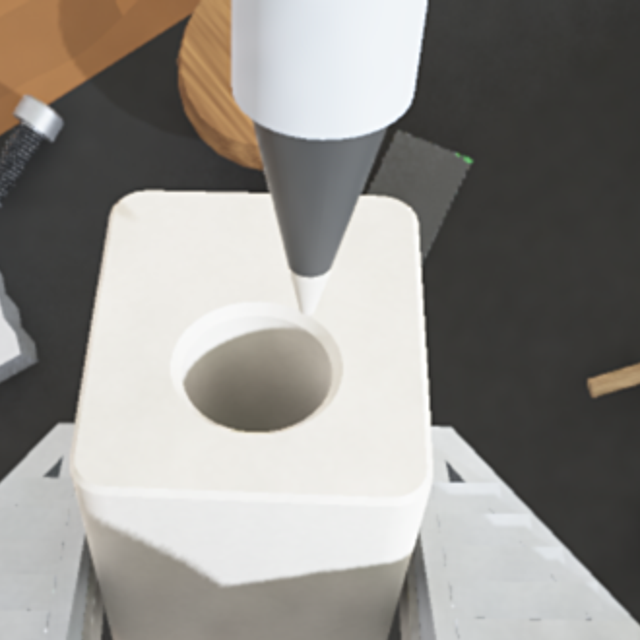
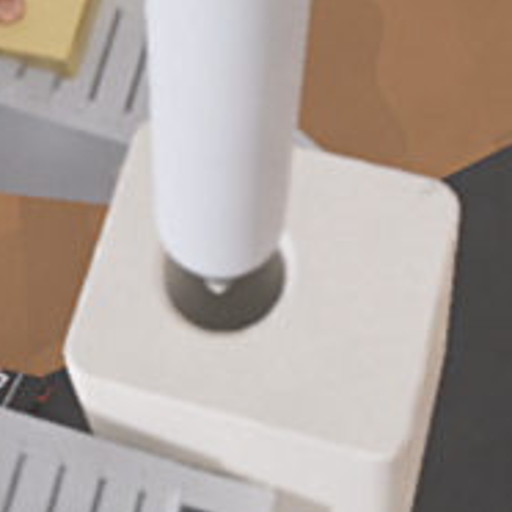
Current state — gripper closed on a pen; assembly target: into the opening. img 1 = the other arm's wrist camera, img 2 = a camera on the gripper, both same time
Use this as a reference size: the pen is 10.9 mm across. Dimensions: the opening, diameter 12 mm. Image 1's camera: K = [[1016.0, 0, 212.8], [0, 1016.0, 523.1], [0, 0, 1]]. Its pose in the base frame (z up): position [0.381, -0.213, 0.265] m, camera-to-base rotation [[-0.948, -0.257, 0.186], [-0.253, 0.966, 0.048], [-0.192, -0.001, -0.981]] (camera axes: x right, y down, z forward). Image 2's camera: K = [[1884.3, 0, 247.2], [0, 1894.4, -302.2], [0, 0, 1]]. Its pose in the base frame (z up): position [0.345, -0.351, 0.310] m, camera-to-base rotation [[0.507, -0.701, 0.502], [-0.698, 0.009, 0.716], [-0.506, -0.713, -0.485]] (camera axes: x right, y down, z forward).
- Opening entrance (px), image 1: (256, 365)
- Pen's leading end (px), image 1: (306, 310)
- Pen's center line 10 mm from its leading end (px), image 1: (314, 196)
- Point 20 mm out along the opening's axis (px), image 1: (260, 153)
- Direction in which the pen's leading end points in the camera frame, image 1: [0.02, 0.58, 0.81]
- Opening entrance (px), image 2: (224, 267)
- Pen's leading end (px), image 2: (219, 285)
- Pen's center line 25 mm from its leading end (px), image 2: (222, 178)
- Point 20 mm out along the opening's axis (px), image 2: (211, 182)
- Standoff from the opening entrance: 5.5 mm
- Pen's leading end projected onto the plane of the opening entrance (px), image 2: (222, 306)
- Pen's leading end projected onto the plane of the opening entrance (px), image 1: (303, 358)
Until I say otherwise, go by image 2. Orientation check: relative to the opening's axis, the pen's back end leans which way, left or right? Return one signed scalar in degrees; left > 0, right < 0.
-4
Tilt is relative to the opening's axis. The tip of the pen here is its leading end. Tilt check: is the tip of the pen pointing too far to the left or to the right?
left
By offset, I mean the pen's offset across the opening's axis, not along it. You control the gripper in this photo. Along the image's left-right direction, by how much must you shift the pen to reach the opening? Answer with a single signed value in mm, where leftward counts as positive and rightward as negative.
-0.8 mm
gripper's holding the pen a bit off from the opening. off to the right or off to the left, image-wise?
to the left
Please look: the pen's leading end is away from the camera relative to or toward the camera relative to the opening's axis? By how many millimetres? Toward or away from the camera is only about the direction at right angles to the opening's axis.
3.6 mm toward
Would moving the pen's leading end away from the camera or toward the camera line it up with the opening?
Away
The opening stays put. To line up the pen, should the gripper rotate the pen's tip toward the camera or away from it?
Rotate the tip 2° toward the camera.
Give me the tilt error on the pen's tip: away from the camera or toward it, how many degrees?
Away from the camera, 2°
